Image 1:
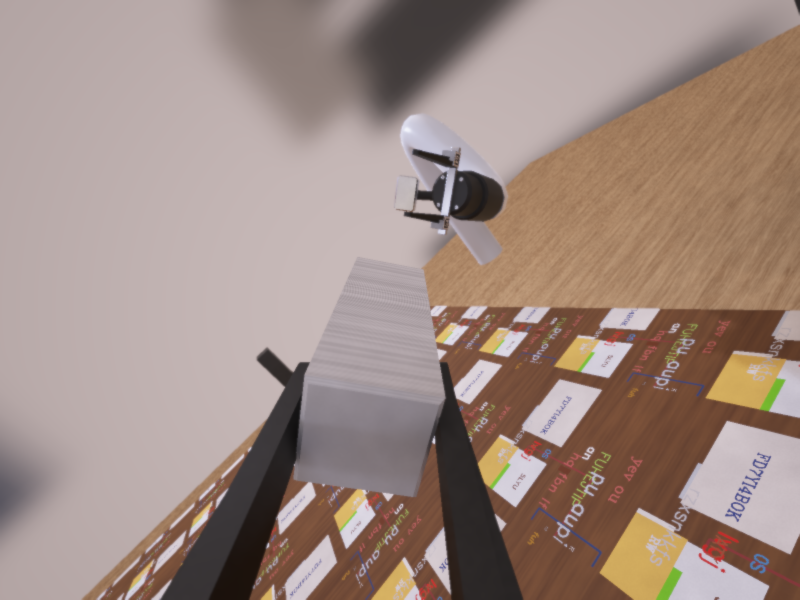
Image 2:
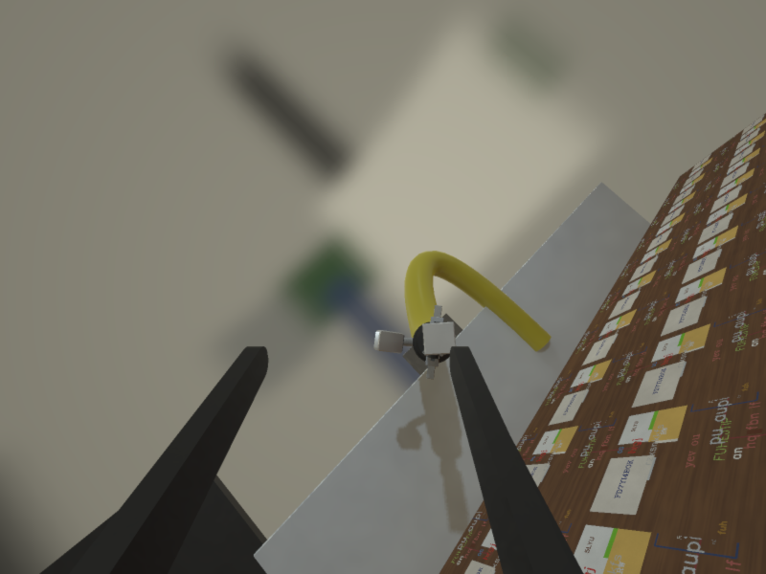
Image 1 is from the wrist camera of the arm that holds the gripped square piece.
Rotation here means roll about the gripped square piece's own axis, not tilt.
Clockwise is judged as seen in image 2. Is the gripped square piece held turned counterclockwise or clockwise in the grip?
counterclockwise
